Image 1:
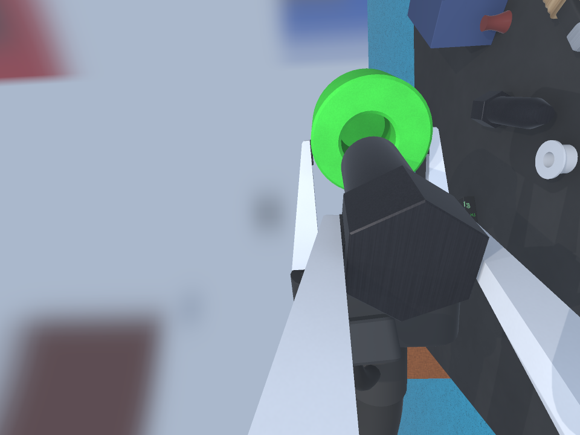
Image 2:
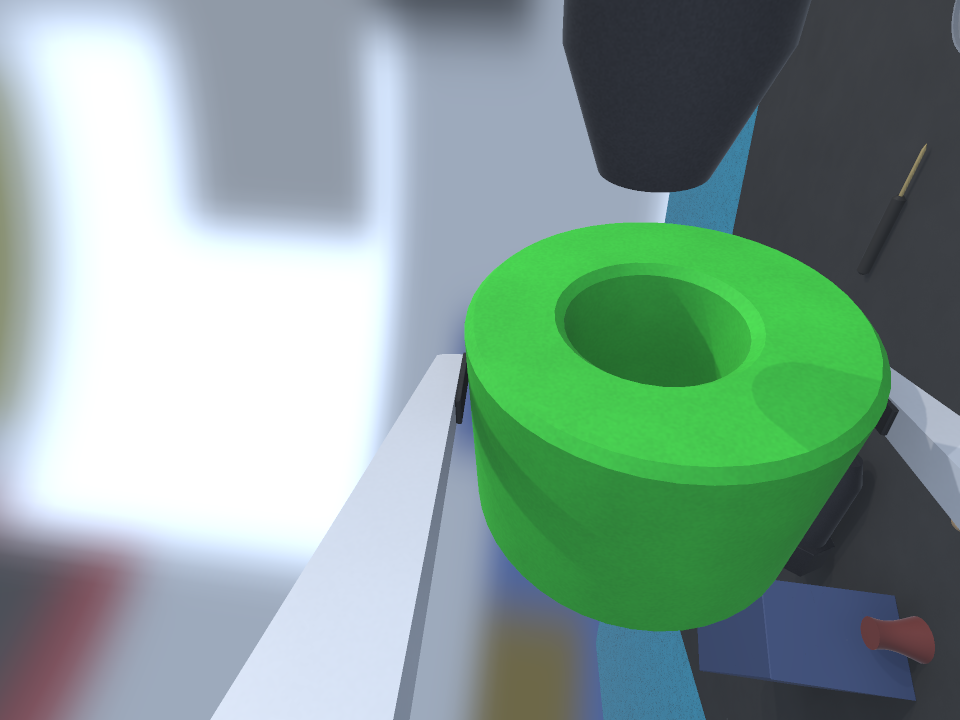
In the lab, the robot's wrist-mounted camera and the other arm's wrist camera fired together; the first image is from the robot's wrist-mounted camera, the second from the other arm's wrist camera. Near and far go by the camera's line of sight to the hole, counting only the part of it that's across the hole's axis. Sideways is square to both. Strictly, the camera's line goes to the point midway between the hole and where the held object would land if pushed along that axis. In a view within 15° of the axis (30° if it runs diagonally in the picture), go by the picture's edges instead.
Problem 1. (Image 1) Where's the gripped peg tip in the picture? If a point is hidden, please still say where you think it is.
(366, 154)
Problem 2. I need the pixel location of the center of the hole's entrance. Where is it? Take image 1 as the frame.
(368, 141)
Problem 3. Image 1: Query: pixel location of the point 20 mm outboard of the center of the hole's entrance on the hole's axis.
(372, 150)
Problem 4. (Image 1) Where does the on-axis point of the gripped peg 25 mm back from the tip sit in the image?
(372, 169)
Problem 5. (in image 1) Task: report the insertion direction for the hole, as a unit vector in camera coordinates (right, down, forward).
[0.09, -0.47, 0.88]
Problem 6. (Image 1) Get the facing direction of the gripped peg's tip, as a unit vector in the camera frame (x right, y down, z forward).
[0.09, -0.47, 0.88]
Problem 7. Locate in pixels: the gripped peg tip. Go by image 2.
(653, 168)
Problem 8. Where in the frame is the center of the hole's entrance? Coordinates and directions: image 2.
(656, 316)
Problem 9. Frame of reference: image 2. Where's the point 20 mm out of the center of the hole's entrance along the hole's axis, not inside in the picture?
(674, 224)
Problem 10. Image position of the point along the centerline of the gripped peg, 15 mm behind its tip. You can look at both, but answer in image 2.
(670, 67)
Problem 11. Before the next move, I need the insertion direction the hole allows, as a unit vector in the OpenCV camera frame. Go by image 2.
[0.05, 0.74, 0.67]
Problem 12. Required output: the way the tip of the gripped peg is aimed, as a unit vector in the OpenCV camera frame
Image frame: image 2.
[0.05, 0.74, 0.67]
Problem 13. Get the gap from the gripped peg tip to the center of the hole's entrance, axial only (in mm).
29.8
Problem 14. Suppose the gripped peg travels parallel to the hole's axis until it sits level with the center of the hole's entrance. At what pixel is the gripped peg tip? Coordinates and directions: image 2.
(629, 314)
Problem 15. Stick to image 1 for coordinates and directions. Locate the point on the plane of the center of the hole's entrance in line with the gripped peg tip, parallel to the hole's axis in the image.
(360, 141)
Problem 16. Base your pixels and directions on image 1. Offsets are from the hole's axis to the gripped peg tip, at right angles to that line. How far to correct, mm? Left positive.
-4.4 mm
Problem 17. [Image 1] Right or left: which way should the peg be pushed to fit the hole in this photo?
It should be pushed to the right.
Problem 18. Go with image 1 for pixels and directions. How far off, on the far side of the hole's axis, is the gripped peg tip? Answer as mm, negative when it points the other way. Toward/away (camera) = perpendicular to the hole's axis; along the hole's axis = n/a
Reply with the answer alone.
-2.5
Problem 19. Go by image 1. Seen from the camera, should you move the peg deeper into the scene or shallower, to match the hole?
Deeper
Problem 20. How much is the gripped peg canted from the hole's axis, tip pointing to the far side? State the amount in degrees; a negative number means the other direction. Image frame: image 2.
0.0
